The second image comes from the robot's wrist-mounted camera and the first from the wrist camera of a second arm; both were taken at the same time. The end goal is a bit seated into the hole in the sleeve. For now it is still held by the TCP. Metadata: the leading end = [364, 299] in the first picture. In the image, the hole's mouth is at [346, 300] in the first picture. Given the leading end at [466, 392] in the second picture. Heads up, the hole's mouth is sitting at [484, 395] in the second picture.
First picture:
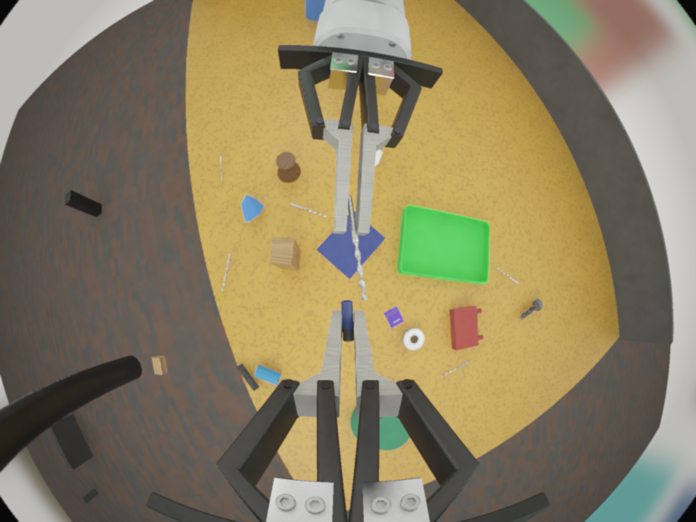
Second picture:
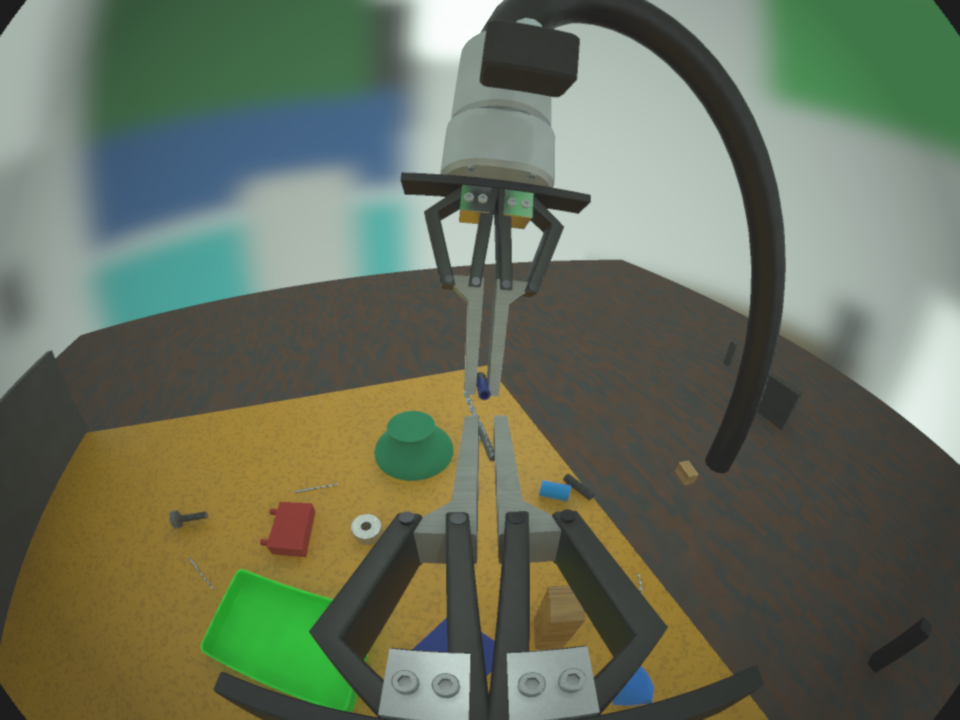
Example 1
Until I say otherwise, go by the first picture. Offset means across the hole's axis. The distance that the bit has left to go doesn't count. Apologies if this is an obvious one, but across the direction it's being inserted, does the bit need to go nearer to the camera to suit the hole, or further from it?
further
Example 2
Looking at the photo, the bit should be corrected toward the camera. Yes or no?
No
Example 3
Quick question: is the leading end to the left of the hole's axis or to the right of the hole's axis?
right
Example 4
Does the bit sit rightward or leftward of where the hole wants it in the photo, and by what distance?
Rightward, 10.4 mm
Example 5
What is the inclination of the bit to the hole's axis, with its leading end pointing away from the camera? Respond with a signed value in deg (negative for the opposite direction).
1
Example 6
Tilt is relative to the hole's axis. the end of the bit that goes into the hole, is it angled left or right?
right
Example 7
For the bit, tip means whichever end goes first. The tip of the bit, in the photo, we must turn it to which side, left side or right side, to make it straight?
left
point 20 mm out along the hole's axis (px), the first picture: [345, 266]
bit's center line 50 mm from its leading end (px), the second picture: [486, 443]
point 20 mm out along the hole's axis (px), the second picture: [489, 413]
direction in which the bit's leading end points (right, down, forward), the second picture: [-0.21, -0.35, 0.91]
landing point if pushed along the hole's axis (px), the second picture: [466, 392]
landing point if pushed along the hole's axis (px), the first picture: [364, 300]
